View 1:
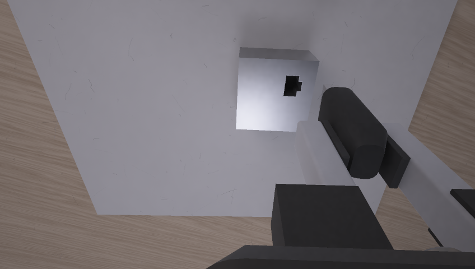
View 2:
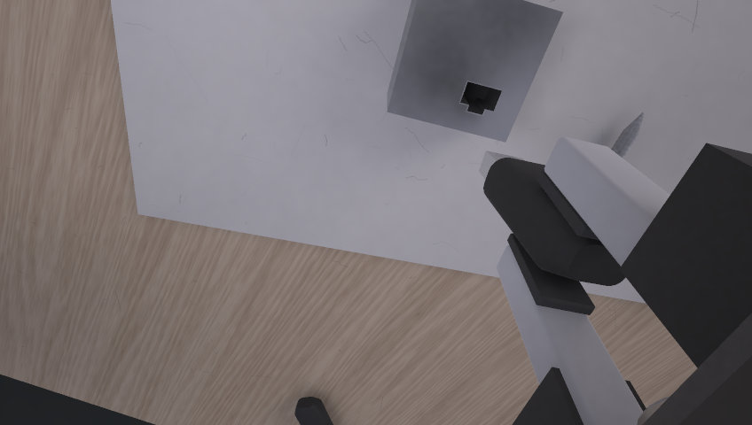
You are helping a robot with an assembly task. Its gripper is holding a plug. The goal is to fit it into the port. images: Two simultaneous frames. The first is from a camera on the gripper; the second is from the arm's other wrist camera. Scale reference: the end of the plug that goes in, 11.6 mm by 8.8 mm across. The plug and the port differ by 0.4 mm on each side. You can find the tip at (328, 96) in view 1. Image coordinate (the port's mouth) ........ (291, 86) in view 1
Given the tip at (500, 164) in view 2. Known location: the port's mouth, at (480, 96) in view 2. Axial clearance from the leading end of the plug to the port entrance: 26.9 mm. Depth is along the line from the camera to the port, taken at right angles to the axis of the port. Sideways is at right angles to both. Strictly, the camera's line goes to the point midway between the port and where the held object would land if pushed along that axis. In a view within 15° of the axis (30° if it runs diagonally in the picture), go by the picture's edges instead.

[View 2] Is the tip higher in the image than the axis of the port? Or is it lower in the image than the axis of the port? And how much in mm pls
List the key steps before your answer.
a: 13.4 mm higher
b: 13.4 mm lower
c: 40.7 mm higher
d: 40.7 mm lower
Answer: Tip at (500, 164), port at (480, 96)
Gap along the axis ≈ 26.9 mm
Pushed straight in, it lands at (482, 134)
Its miss has a component of 37.8 px down in the image
Scale that way ≈ 2.82 px/mm
Offset = 37.8 / 2.82 = 13.4 mm
Answer: b
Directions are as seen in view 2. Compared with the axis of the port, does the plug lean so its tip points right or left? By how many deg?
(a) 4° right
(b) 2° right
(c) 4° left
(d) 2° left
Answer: c
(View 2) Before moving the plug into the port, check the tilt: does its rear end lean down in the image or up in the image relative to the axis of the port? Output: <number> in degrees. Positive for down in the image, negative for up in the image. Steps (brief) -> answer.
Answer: Tip at (500, 164)
50 mm back along its center line: (585, 249)
If it were straight, that would be at (561, 268)
The difference has a component of 19.2 px up in the image
At about 4.36 px/mm, that's 19.2 / 4.36 = 4.4 mm
Its rear end leans asin(4.4 / 50) = 5° that way, so its tip points down in the image
Answer: -5
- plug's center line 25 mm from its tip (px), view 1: (340, 117)
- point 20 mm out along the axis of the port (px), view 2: (494, 113)
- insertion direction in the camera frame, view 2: [0.03, -0.51, 0.86]
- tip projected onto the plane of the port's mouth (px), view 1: (314, 78)
